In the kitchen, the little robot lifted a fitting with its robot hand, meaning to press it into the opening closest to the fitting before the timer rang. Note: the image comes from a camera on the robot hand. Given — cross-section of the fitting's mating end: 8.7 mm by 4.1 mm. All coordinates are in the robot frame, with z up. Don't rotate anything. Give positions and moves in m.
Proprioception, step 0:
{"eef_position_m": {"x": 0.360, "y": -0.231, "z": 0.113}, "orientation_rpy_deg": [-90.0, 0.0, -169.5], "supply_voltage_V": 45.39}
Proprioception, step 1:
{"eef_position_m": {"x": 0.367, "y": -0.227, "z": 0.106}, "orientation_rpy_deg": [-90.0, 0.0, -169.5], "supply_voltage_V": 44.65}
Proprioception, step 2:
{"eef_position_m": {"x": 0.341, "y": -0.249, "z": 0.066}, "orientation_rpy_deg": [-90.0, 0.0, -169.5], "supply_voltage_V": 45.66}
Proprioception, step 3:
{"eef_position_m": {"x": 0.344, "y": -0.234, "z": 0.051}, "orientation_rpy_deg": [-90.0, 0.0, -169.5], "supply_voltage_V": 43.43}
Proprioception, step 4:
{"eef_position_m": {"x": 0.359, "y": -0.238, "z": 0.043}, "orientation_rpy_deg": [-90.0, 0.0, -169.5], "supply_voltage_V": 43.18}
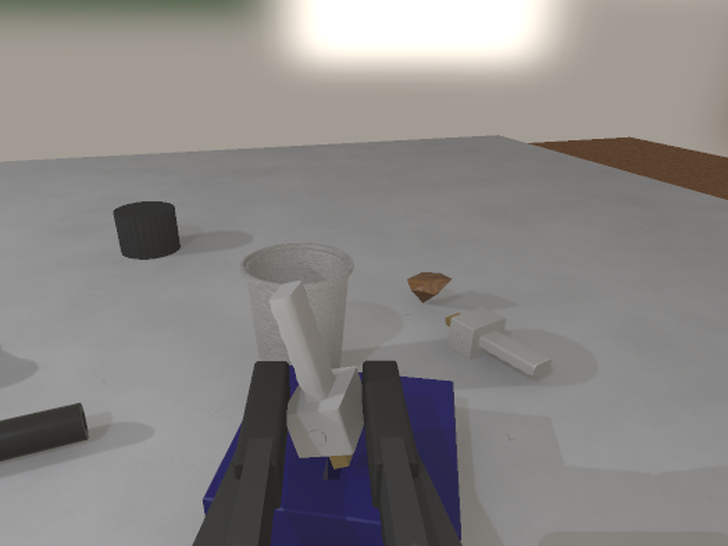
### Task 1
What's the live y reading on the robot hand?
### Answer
-0.238 m
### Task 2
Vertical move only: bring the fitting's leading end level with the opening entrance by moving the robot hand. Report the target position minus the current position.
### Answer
{"x": 0.000, "y": 0.000, "z": -0.003}
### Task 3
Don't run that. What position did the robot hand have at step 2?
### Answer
{"x": 0.341, "y": -0.249, "z": 0.066}
